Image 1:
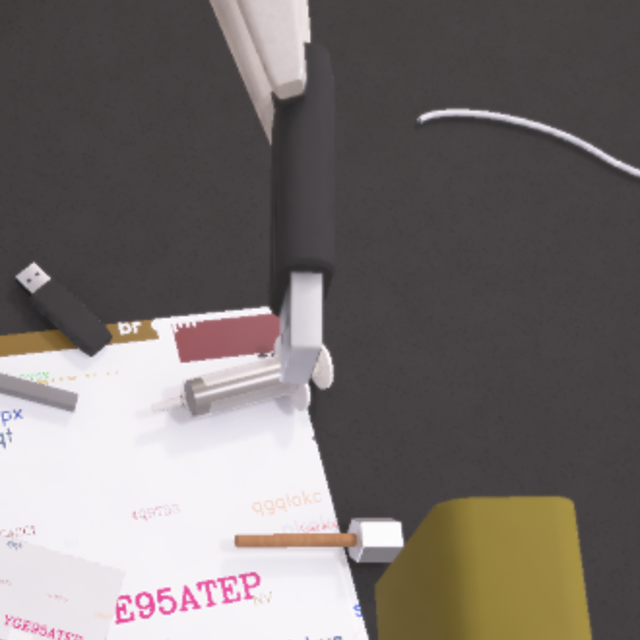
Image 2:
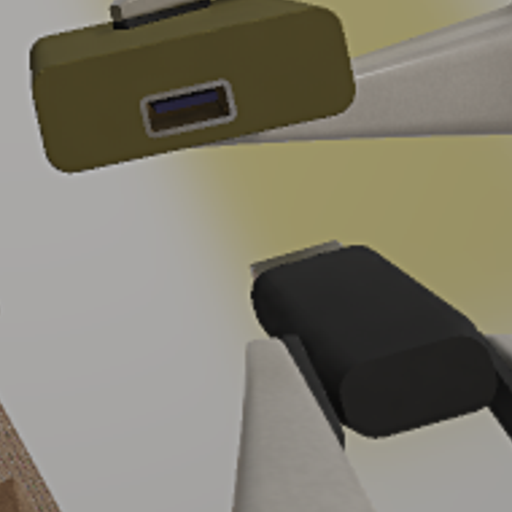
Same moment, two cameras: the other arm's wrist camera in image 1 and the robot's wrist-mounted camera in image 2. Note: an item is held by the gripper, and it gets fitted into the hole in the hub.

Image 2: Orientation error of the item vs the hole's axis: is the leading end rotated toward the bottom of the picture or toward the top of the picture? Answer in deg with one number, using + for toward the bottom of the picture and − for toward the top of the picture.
3

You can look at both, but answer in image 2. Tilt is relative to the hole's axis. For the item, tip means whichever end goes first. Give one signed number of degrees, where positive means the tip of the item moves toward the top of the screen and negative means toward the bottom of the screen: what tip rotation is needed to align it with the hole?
3

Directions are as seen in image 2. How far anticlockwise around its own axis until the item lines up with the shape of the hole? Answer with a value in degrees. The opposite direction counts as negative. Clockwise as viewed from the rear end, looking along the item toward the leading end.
-3

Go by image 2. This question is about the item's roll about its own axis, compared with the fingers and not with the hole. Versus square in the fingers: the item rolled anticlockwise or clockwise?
anticlockwise

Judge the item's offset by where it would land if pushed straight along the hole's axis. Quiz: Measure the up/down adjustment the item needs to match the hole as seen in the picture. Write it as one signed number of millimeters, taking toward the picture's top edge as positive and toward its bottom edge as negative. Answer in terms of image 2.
+17.4 mm
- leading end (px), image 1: (300, 366)
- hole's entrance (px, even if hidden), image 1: (437, 553)
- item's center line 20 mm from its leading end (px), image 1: (300, 246)
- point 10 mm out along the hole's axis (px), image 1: (432, 487)
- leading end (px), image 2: (297, 268)
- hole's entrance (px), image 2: (188, 108)
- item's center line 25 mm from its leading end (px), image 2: (346, 316)
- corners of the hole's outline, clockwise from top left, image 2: (145, 102), (224, 84), (231, 115), (152, 132)
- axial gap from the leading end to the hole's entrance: 26.7 mm
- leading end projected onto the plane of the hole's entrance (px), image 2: (258, 222)
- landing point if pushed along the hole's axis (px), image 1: (308, 542)
